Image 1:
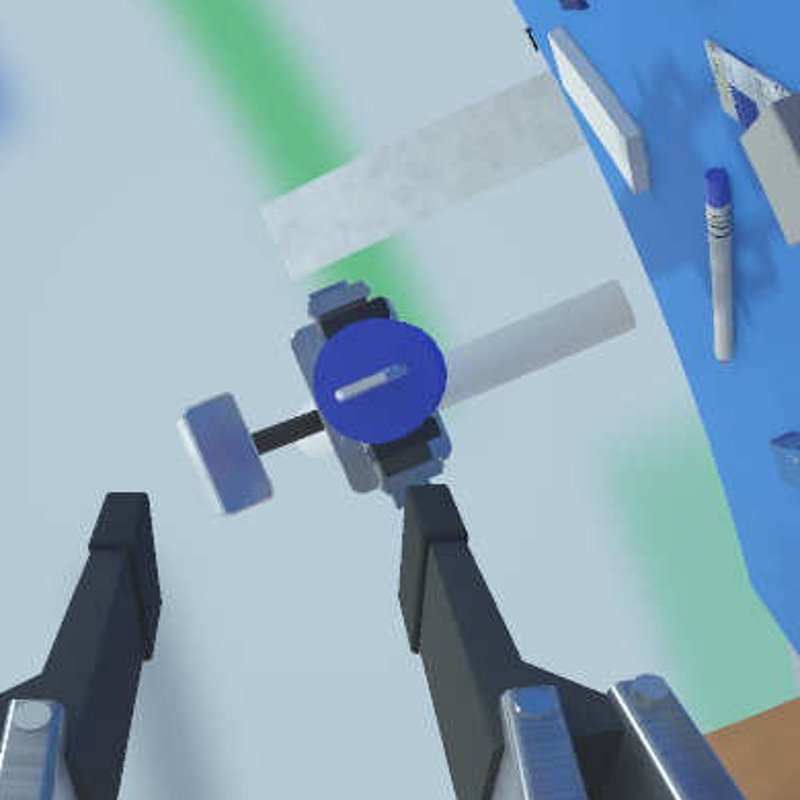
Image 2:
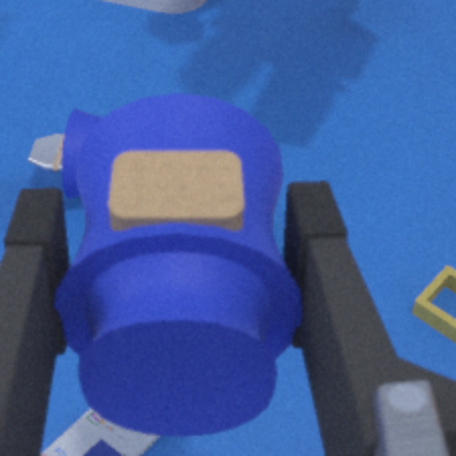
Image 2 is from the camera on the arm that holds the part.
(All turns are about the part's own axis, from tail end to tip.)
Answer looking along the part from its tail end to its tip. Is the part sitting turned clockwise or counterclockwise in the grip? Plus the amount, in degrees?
0 degrees
